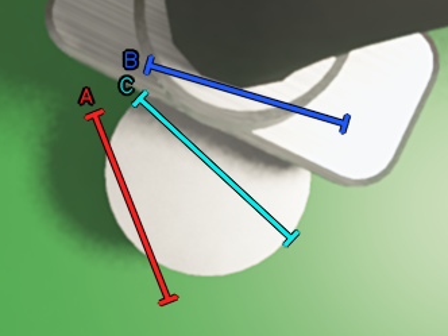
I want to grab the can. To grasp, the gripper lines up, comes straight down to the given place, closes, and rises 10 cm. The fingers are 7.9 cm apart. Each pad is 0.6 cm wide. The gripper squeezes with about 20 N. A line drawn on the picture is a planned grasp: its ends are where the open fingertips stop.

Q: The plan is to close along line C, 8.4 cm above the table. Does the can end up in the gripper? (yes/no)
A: yes
